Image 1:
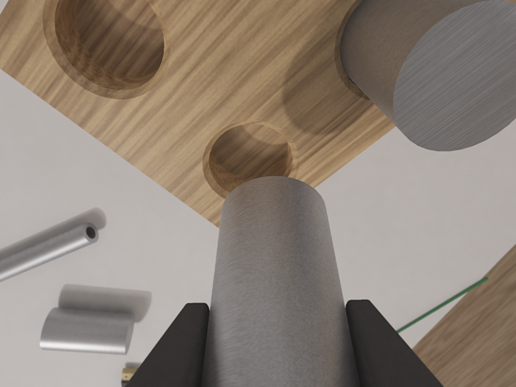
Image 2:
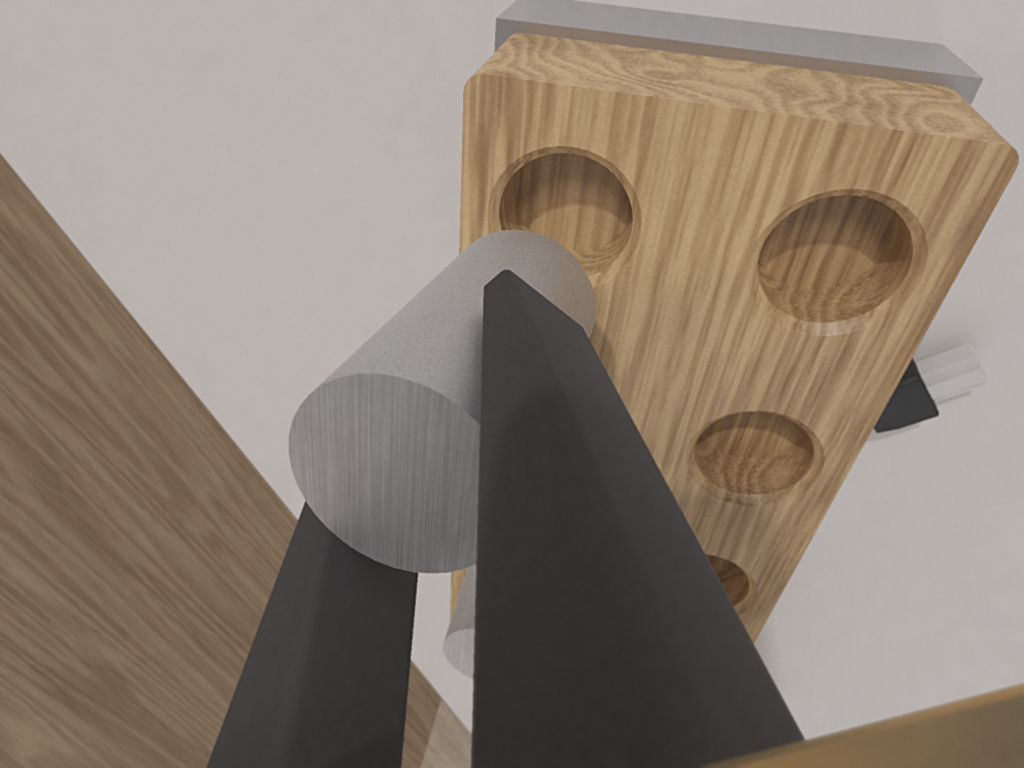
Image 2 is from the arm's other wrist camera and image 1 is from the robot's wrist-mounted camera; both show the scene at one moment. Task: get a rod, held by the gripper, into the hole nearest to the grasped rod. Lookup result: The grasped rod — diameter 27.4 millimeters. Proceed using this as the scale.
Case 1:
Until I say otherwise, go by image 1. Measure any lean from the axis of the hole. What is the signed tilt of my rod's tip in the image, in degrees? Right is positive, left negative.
4°
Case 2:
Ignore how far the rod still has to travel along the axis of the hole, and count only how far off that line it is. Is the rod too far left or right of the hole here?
right
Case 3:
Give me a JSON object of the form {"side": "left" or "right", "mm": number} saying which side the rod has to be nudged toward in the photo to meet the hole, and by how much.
{"side": "left", "mm": 5}
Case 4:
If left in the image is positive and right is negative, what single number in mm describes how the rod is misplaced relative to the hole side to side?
-5 mm
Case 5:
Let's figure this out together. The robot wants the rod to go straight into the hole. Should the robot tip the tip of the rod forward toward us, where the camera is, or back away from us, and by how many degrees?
Back away from us, 9 degrees.
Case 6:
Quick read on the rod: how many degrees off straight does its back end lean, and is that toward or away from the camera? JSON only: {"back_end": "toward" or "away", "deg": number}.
{"back_end": "away", "deg": 9}
